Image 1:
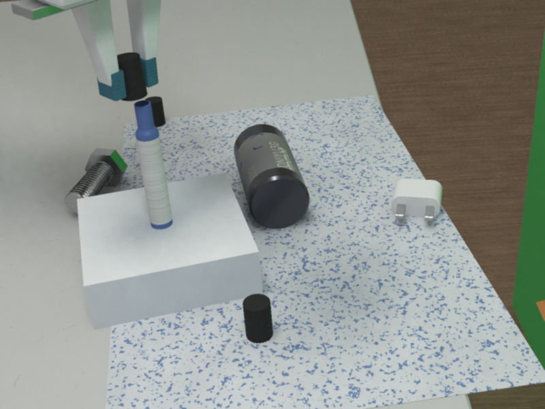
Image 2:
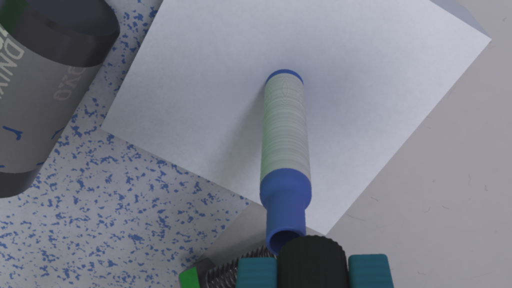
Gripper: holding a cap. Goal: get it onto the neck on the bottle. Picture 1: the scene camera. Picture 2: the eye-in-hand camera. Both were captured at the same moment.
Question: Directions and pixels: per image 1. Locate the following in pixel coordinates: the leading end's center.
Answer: (133, 96)

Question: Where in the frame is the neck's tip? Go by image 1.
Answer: (142, 103)

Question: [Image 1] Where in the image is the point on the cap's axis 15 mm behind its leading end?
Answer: (129, 74)

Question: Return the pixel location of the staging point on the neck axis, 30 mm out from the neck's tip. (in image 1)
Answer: (135, 60)

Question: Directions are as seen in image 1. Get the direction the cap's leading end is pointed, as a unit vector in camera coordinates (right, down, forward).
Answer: [0.11, 0.87, 0.48]

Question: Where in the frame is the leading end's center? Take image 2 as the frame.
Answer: (311, 259)

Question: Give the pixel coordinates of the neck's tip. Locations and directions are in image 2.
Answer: (286, 243)

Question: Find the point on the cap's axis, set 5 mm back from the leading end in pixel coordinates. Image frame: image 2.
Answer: (312, 274)

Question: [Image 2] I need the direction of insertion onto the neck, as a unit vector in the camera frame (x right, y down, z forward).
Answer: [0.03, -0.53, 0.85]

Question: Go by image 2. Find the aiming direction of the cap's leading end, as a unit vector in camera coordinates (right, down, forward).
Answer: [0.03, -0.58, 0.81]

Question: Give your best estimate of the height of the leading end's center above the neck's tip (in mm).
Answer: 8

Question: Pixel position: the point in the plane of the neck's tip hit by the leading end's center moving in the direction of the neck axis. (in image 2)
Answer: (310, 238)

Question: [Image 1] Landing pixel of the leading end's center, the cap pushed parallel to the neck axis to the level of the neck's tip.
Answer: (135, 107)

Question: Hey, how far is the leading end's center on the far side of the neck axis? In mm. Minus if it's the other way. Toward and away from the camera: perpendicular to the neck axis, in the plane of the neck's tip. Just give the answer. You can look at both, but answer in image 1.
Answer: -5

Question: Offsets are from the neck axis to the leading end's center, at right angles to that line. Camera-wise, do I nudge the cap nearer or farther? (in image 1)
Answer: farther

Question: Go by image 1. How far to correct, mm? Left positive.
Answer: -4 mm

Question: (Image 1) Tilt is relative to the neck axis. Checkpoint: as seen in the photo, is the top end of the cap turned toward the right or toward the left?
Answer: left

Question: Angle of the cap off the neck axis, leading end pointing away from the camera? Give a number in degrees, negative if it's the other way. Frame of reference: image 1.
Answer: -3
